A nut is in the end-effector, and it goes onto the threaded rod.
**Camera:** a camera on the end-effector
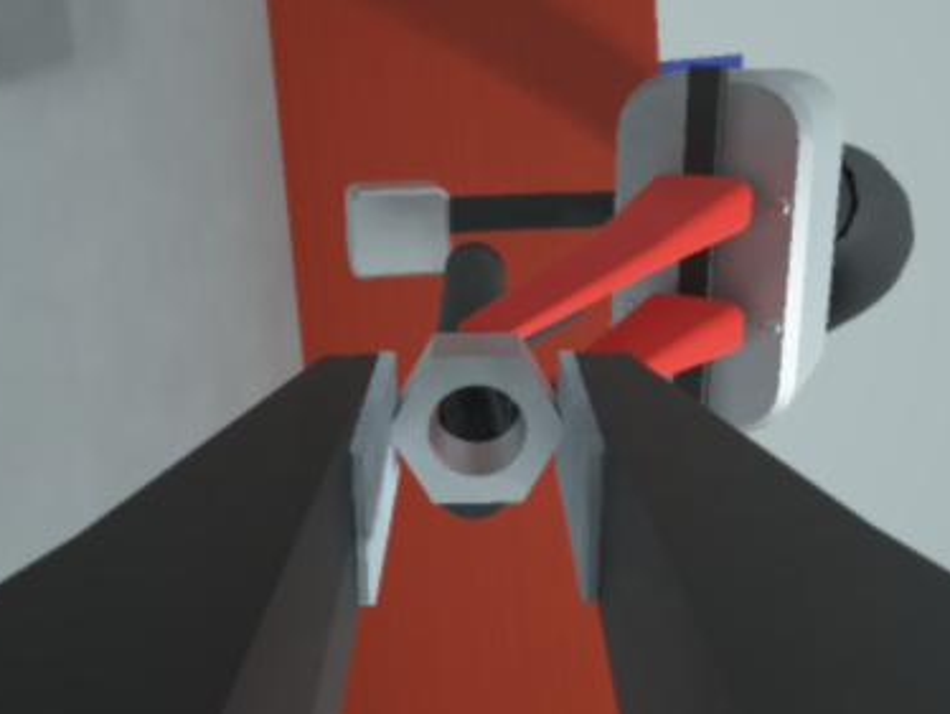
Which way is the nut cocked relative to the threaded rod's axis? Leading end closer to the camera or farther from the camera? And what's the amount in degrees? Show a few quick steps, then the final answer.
Leading end at (477, 400)
10 mm back along its center line: (477, 430)
If it were straight, that would be at (477, 430)
The difference has a component of 0.0 px farther from the camera
At about 7.54 px/mm, that's 0.0 / 7.54 = 0.0 mm
Its back end leans asin(0.0 / 10) = 0° that way
Answer: 0°
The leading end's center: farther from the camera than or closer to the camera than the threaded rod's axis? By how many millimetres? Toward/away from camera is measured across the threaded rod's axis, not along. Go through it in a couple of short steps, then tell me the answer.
Leading end at (477, 400), threaded rod at (473, 483)
Gap along the axis ≈ 0.5 mm
Pushed straight on, it lands at (477, 399)
Its miss has a component of 83.6 px closer to the camera
Scale that way ≈ 6.8 px/mm
Offset = 83.6 / 6.8 = 12.3 mm
Answer: 12.3 mm closer
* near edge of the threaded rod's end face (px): (473, 444)
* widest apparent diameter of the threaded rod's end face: 83 px
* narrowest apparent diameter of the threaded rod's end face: 76 px
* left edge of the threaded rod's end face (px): (432, 483)
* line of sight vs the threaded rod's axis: 27°
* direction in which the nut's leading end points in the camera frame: [-0.02, -0.24, 0.97]
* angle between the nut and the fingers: 0°
